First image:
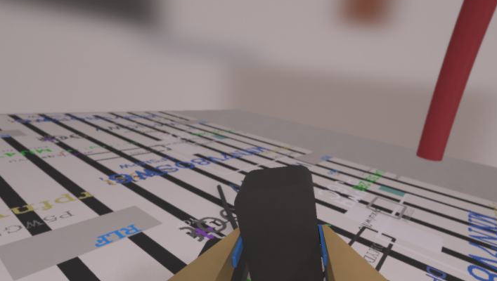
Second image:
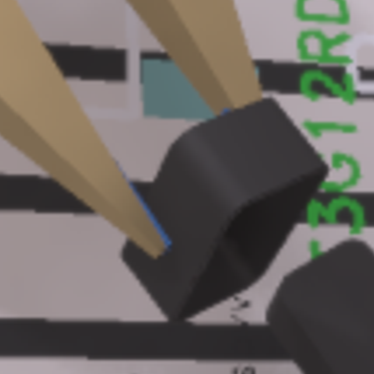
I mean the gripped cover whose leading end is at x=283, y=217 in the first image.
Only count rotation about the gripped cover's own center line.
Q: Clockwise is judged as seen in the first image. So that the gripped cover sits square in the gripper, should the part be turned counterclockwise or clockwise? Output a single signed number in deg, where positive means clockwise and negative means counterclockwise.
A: 5

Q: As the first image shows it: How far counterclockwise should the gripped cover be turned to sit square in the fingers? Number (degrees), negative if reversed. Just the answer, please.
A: -5

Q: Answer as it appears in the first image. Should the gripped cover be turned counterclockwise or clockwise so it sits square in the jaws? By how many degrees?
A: Clockwise, 5 degrees

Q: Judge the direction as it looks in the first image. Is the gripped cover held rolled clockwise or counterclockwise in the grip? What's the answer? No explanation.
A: Counterclockwise
